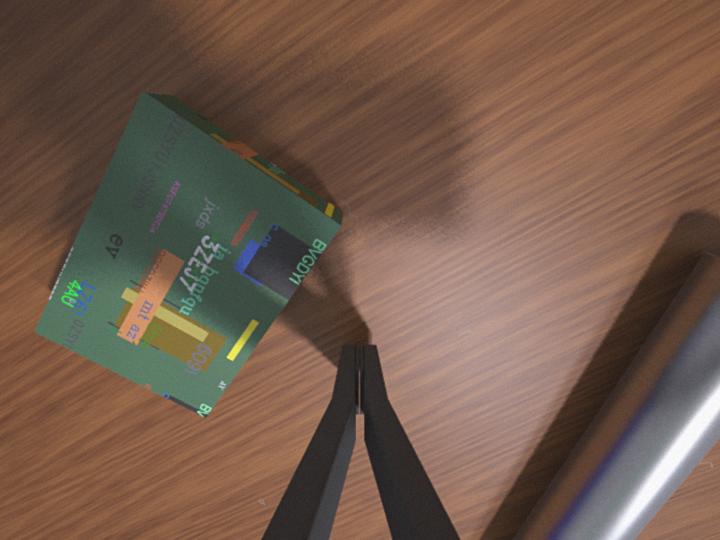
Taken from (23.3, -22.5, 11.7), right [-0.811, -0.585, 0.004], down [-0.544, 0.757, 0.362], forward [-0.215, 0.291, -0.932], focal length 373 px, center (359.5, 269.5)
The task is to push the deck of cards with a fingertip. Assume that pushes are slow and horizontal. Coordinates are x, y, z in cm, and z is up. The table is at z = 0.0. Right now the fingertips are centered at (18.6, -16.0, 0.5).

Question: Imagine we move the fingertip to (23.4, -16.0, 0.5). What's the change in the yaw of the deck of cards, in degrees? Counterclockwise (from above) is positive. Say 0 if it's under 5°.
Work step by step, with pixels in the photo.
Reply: The push goes from (359, 365) to (242, 296).
In the photo, it goes mostly left.
The center of mass is at (191, 271). Projected to the push's height, it's at (195, 268).
The push's line passes through the center of mass.
Pushing left, through the center of mass, slides it with almost no turn.
Answer: 0
